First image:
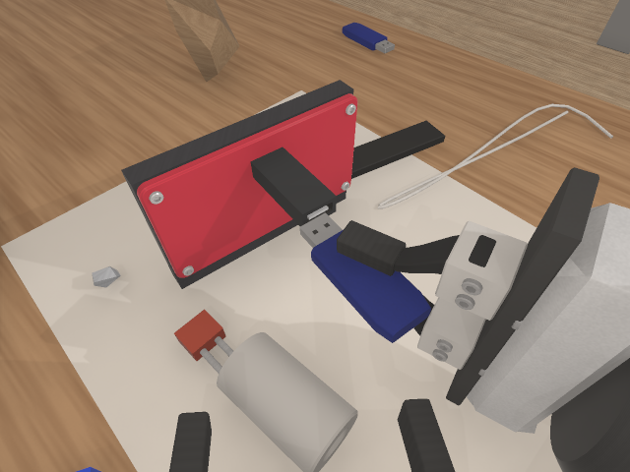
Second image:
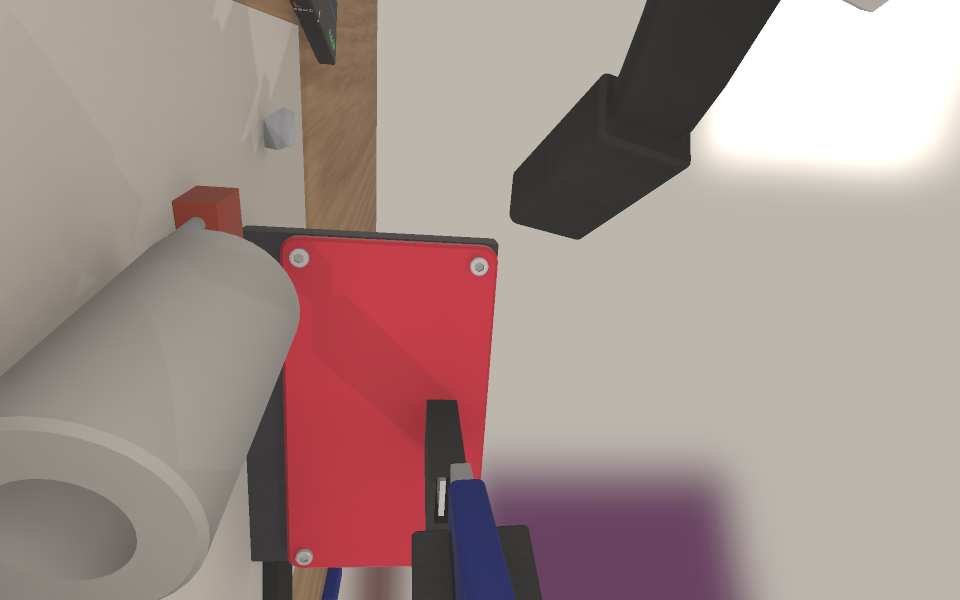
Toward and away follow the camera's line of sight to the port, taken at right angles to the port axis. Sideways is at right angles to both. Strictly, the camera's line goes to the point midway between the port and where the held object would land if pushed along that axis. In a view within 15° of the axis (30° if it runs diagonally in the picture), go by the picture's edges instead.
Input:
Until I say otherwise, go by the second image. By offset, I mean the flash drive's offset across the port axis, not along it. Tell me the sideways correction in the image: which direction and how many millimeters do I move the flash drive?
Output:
Left, 4 mm

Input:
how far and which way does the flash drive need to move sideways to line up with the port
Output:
4 mm left

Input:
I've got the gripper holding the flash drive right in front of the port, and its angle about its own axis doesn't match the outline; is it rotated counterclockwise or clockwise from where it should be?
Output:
It's rotated 2.5° counterclockwise from where it should be.

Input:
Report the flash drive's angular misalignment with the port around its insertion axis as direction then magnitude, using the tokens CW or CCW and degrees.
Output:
CCW 2.5

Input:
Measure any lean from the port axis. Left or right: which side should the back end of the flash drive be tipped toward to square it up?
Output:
Left

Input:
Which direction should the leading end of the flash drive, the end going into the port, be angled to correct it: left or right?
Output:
right

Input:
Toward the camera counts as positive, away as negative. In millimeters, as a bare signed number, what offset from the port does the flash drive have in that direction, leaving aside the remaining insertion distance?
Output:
6

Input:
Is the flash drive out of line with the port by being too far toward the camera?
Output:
Yes
